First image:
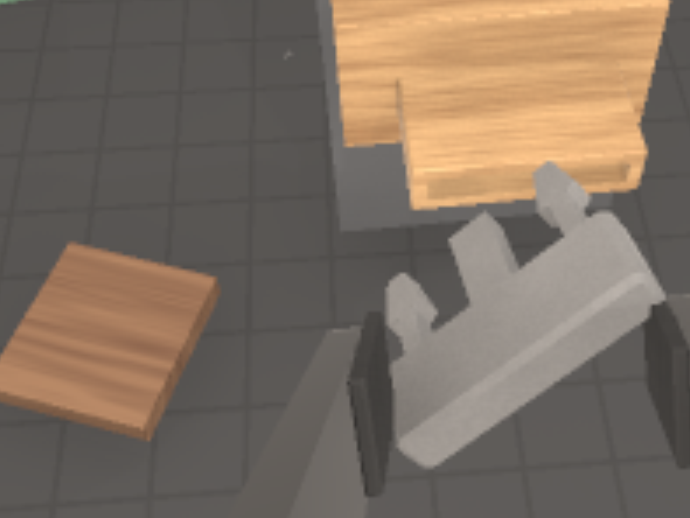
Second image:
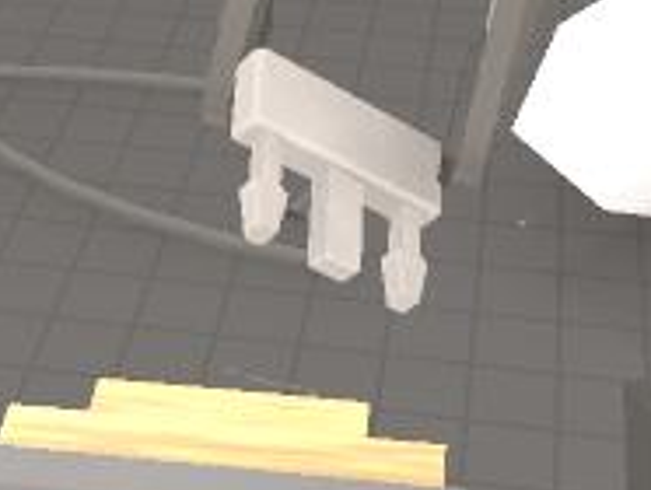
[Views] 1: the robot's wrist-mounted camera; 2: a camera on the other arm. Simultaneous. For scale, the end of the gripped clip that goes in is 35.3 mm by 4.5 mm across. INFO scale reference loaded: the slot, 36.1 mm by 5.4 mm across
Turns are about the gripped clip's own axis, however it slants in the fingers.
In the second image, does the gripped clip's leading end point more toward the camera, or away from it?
Toward

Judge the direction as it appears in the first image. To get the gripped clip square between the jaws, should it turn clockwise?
Yes

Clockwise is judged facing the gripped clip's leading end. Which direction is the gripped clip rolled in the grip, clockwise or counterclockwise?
Clockwise

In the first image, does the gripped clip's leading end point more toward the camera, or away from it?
Away
